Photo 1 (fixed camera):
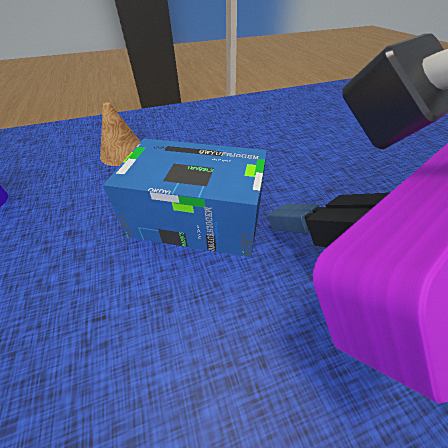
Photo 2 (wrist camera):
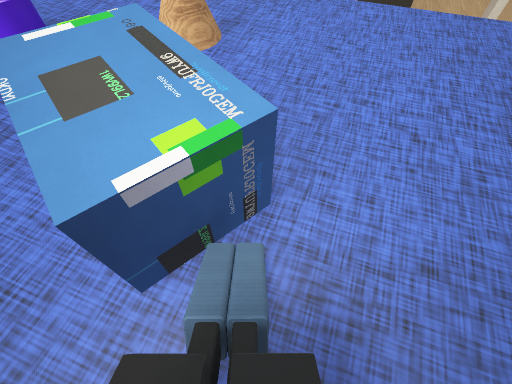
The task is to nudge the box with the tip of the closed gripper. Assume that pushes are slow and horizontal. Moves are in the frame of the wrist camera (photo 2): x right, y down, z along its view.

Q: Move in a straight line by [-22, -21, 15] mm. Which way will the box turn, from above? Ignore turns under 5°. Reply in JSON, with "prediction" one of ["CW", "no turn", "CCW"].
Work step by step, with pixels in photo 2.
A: The push goes from [236, 259] to [187, 200].
In photo 2, it goes mostly up.
The center of mass is at [138, 131]. Projected to the push's height, it's at [148, 152].
The push's line passes through the center of mass.
Pushing up, through the center of mass, slides it with almost no turn.
Answer: {"prediction": "no turn"}
